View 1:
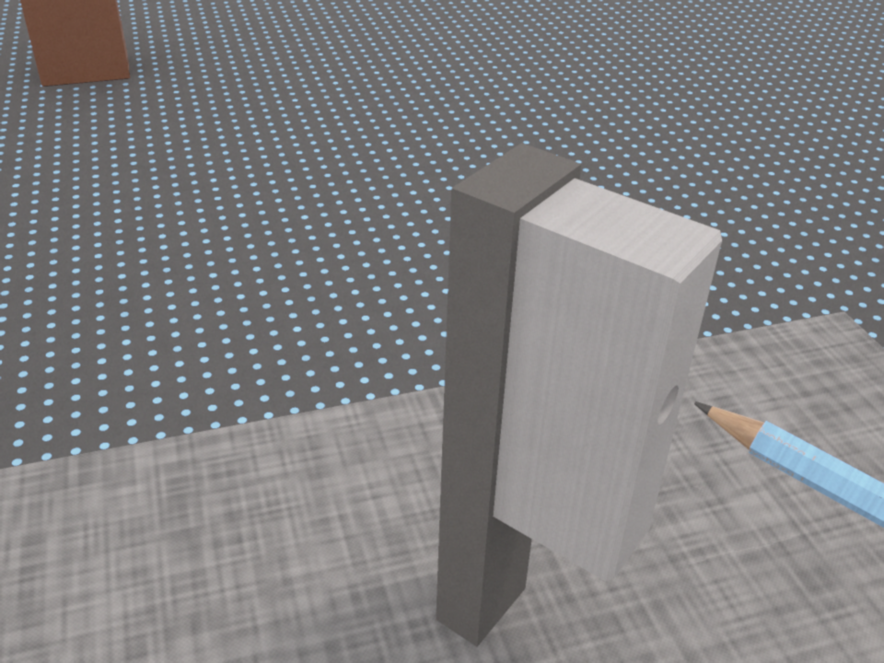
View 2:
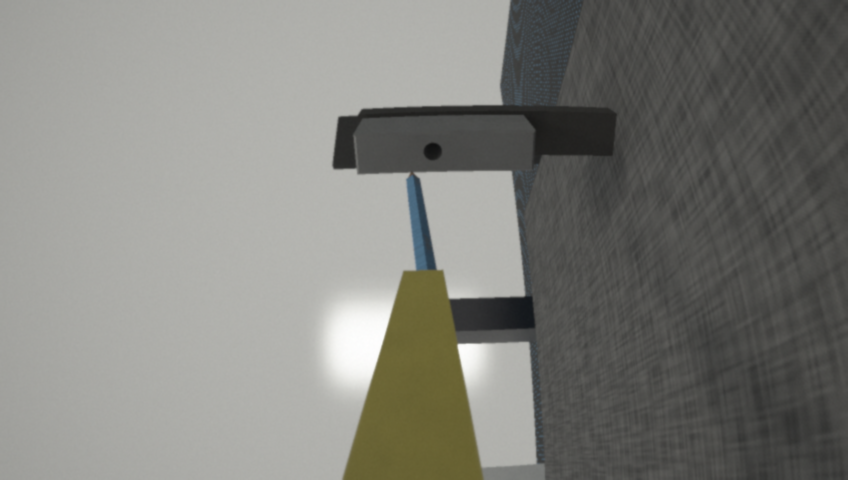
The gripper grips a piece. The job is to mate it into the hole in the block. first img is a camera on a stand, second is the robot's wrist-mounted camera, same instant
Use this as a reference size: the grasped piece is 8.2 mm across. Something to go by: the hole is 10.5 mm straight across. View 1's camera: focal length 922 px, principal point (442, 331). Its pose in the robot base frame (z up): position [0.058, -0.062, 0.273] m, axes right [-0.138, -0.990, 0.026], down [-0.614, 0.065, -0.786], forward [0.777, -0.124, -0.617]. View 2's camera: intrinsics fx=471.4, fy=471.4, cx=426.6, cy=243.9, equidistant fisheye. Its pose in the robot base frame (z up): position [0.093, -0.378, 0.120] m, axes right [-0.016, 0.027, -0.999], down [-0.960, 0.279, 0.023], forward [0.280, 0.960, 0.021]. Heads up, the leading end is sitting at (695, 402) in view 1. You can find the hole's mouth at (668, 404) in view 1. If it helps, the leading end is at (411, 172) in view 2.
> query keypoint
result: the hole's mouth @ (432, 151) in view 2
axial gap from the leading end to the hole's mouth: 8.6 mm
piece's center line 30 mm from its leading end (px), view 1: (821, 471)
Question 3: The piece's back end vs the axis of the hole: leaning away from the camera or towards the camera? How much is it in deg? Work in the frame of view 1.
away, 2.9°
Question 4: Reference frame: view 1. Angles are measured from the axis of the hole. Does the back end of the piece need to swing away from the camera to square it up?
No
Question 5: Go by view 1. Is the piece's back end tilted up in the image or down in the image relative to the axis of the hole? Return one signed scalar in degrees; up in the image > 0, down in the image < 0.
-4.1
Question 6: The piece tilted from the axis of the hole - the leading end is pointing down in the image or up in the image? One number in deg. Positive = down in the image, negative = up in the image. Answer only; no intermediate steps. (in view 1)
-4.1
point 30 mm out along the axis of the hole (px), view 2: (433, 169)
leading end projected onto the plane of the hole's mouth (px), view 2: (412, 166)
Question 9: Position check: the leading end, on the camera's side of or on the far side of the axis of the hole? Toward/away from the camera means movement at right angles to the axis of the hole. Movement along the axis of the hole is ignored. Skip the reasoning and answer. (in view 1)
camera's side
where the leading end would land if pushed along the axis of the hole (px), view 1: (660, 387)
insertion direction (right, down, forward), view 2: [0.01, -0.48, 0.88]
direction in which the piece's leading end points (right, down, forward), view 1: [-0.79, -0.46, 0.41]
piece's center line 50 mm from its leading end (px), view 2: (417, 210)
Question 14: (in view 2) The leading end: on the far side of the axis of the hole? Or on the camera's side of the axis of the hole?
far side
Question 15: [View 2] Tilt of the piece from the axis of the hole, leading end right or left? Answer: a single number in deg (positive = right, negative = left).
-5.1
